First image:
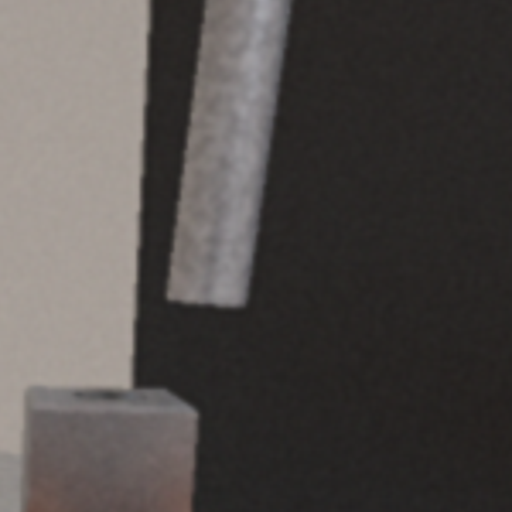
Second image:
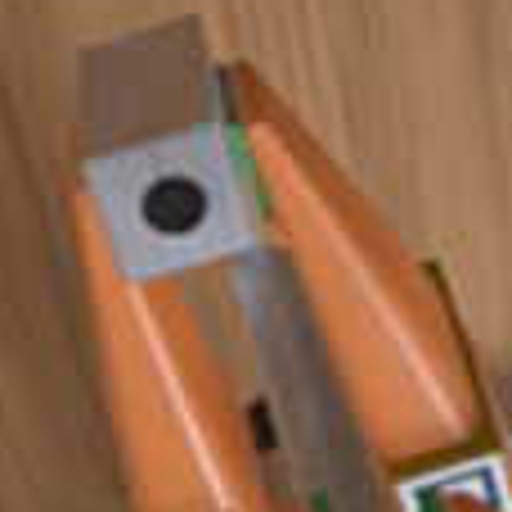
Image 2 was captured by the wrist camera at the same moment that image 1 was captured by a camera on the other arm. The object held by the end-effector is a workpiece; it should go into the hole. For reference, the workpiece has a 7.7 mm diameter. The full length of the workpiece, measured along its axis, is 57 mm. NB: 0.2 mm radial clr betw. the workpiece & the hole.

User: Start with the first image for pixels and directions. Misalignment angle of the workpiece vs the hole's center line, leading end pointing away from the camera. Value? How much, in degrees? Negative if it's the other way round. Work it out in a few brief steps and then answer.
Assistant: If it were straight, the workpiece would be seen about 88° from end-on
It's seen about 88° from end-on
Its rear end leans 88 - 88 = 0°
Answer: 0
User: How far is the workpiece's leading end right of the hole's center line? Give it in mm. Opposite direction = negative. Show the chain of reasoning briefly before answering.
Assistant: Leading end at (206, 302), hole at (109, 395)
Gap along the axis ≈ 10.3 mm
Pushed straight in, it lands at (199, 404)
Its miss has a component of 89.6 px right
Scale that way ≈ 9.72 px/mm
Offset = 89.6 / 9.72 = 9.2 mm
Answer: +9.2
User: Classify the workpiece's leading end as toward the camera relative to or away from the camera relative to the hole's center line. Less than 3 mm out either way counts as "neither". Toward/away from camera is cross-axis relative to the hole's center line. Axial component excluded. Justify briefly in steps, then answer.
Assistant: The first image: leading end at (206, 302), hole at (109, 395)
The second image: leading end at (266, 275), hole at (174, 206)
Let g be the gap along the axis, d the offset away from the first image's camera, and s the offset to the right in the first image
s ≈ 9.2 mm
In the first image it looks 9.7 mm out along the axis: 0.99 g + 0.11 d = 9.7
In the second image it looks 8.8 mm out along the axis: 0.49 g - 0.87 d - 0.02 s = 8.8
Solving: g = 10.3 mm, d = -4.5 mm
Answer: Toward
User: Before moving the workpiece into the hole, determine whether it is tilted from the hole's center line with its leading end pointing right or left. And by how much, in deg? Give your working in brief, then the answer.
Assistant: Leading end at (206, 302)
20 mm back along its center line: (235, 94)
If it were straight, that would be at (220, 94)
The difference has a component of 15.2 px right
At about 10.72 px/mm, that's 15.2 / 10.72 = 1.4 mm
Its rear end leans asin(1.4 / 20) = 4° that way, so its leading end points left
Answer: Left, 4°
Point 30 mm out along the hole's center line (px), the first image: (124, 106)
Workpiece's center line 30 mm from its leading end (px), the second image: (322, 441)
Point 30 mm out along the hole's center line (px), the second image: (191, 354)
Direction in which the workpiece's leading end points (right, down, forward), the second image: [-0.09, -0.61, 0.79]
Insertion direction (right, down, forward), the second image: [-0.02, -0.61, 0.79]
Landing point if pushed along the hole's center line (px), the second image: (257, 228)
